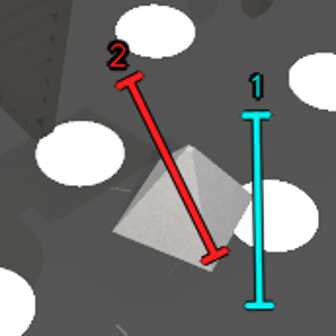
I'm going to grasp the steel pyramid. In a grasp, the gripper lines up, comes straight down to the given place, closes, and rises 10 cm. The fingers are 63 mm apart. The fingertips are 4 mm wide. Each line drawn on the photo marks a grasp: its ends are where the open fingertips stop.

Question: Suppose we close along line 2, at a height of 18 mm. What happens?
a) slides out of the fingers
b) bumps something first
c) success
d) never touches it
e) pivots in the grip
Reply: a
